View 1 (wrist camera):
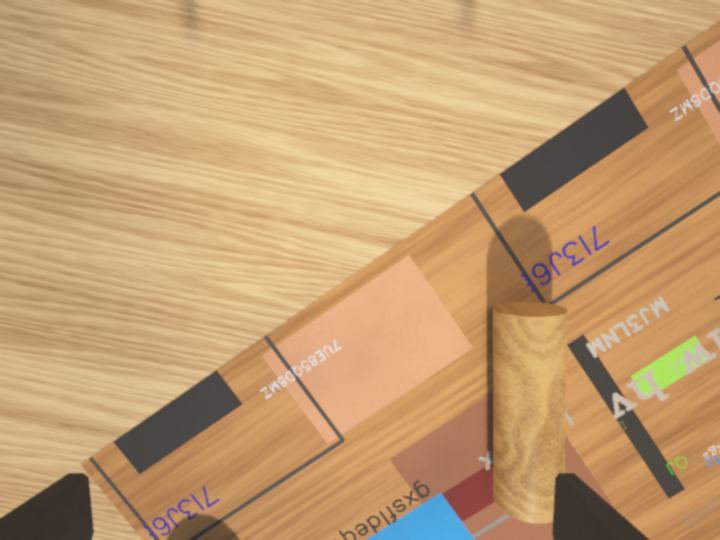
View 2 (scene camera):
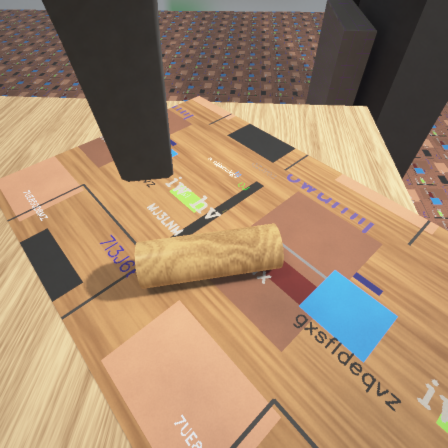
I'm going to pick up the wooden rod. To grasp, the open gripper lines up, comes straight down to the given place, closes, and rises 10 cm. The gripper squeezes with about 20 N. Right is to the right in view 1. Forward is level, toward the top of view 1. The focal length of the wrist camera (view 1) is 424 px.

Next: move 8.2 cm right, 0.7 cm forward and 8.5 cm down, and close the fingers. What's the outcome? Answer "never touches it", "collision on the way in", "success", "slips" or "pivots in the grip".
success
